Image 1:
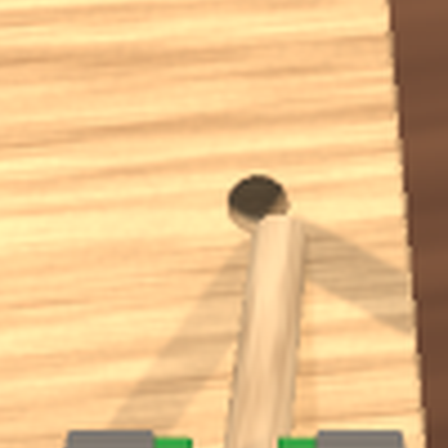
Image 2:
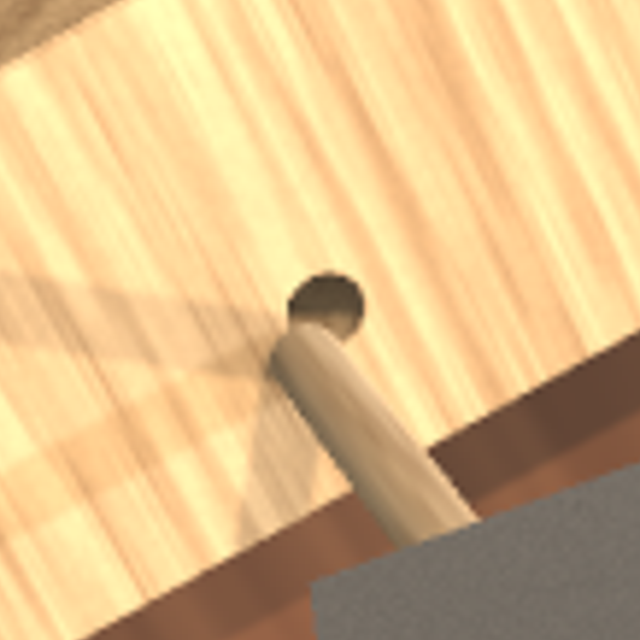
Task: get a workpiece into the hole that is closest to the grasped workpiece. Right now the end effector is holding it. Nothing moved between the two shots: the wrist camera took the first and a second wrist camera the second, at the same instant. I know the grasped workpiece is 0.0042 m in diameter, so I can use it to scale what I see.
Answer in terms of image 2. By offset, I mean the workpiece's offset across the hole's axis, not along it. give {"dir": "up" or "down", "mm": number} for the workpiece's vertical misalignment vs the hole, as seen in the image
{"dir": "down", "mm": 2.3}
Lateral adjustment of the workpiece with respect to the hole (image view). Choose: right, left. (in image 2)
Right
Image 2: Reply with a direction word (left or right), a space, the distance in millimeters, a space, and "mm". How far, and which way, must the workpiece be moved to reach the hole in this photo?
right 1.4 mm
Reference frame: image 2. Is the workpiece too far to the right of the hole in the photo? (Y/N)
N
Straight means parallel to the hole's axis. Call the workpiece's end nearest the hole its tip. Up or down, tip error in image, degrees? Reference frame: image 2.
Down 3°
